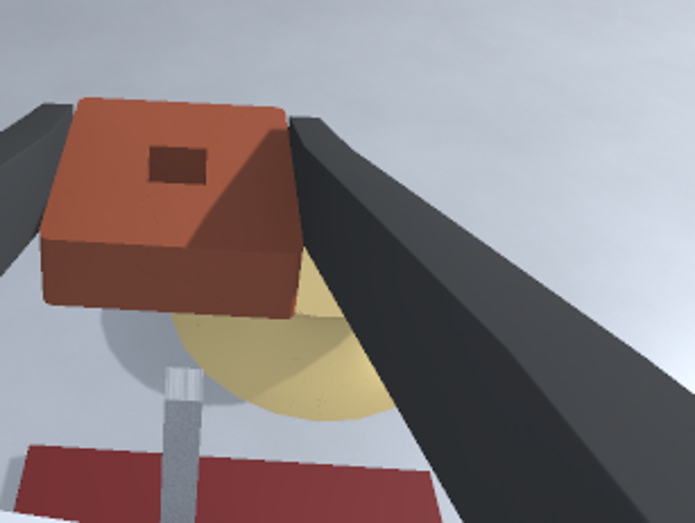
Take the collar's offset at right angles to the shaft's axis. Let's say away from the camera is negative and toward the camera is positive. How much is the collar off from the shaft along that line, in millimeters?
+2.6 mm
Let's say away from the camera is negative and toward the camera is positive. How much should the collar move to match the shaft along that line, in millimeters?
-2.6 mm
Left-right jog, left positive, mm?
-3.1 mm
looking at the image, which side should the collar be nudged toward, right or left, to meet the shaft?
right
